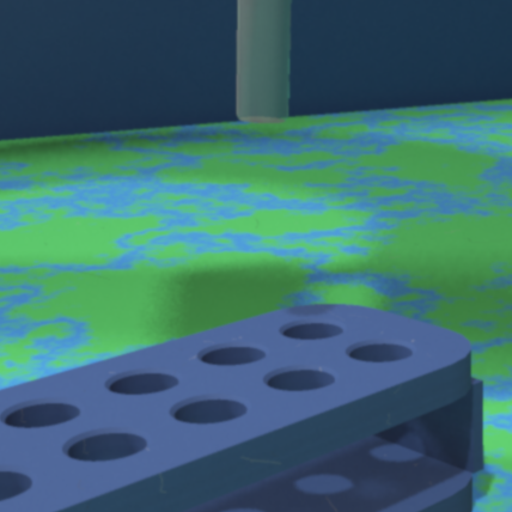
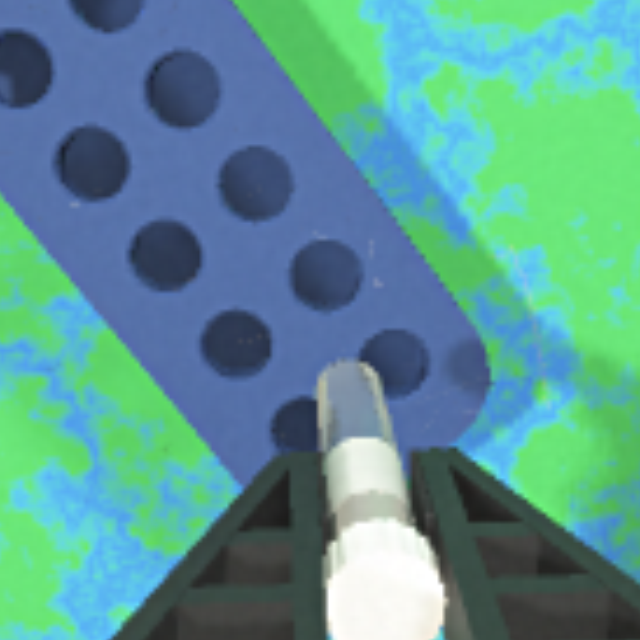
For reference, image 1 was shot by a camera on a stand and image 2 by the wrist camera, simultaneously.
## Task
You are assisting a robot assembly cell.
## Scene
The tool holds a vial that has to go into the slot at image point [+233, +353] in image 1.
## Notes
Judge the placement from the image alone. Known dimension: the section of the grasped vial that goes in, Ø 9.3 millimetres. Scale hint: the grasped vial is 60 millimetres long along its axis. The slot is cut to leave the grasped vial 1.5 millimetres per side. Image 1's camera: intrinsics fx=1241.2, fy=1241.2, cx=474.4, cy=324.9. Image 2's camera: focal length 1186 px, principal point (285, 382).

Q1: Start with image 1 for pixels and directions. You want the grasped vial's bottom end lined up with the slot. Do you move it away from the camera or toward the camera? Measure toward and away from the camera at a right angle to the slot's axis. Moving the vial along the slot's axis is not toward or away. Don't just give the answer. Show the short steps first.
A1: Tip at (262, 119), slot at (233, 353)
Gap along the axis ≈ 43.9 mm
Pushed straight in, it lands at (275, 347)
Its miss has a component of 3.1 px away from the camera
Scale that way ≈ 1.68 px/mm
Offset = 3.1 / 1.68 = 1.8 mm
So: Toward

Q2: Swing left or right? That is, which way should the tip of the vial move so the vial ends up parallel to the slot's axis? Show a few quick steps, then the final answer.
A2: Tip at (262, 119)
20 mm back along its center line: (264, 7)
If it were straight, that would be at (255, 7)
The difference has a component of 8.9 px right
At about 5.7 px/mm, that's 8.9 / 5.7 = 1.6 mm
Its back end leans asin(1.6 / 20) = 5° that way, so its tip points left
So: Right
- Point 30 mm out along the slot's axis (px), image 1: (222, 199)
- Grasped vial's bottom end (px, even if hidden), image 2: (348, 388)
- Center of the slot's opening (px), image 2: (326, 278)
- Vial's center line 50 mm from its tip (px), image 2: (376, 555)
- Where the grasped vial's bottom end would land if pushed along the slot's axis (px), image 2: (337, 324)

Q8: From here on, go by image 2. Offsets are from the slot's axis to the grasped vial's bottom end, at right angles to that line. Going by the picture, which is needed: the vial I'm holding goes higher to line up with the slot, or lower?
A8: higher

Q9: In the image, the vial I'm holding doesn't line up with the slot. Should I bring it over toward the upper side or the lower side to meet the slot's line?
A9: upper
